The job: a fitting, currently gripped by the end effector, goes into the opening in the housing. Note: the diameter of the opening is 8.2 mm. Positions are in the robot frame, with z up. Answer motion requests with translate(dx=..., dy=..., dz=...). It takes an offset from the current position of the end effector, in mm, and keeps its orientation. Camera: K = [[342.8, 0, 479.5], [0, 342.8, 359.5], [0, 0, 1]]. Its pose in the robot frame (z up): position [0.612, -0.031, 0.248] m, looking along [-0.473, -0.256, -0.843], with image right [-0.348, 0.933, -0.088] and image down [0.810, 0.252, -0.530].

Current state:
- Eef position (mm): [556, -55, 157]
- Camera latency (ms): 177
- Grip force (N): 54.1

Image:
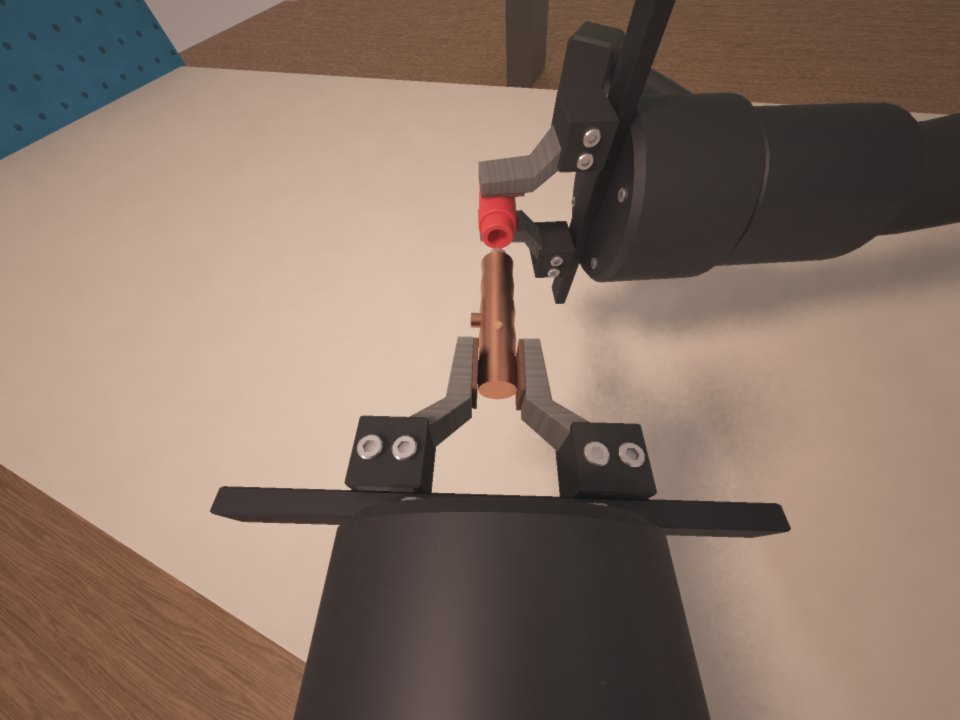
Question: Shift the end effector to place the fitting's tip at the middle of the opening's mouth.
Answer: translate(dx=-7, dy=-2, dz=3)
